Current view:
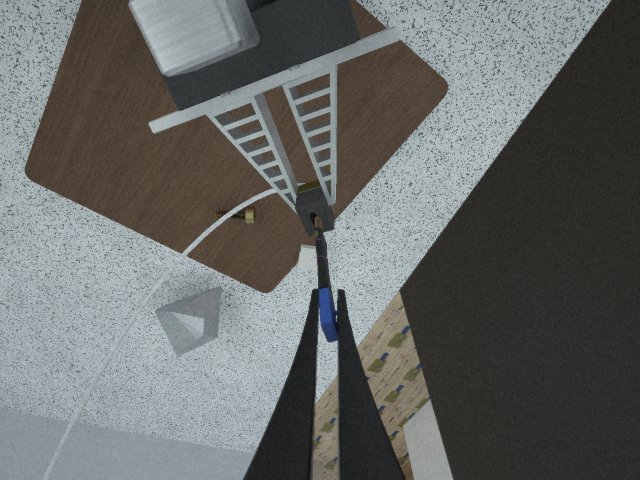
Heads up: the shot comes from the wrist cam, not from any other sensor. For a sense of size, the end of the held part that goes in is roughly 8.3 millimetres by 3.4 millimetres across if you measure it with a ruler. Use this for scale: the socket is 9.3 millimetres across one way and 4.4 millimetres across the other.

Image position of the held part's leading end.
(318, 222)

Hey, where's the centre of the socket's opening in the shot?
(314, 219)

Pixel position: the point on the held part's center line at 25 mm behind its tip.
(321, 251)

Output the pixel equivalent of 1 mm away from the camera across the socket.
1.5

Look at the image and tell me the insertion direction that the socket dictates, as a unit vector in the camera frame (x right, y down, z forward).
[0.03, -0.60, 0.80]

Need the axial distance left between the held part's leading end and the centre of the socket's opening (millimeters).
1.8

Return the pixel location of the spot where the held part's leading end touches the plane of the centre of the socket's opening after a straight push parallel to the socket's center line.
(318, 220)

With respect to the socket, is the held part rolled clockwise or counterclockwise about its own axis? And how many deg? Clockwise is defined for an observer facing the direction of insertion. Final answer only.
4° clockwise

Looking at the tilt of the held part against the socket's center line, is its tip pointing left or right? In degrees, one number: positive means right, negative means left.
-5

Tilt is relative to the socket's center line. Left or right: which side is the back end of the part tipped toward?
Right

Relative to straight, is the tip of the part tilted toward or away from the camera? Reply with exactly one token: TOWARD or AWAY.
AWAY

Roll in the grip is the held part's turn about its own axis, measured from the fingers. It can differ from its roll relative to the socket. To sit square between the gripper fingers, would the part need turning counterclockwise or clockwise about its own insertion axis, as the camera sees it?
Clockwise

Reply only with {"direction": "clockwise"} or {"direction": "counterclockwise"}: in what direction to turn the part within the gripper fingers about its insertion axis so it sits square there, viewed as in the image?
{"direction": "clockwise"}

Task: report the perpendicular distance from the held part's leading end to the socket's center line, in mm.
2.1
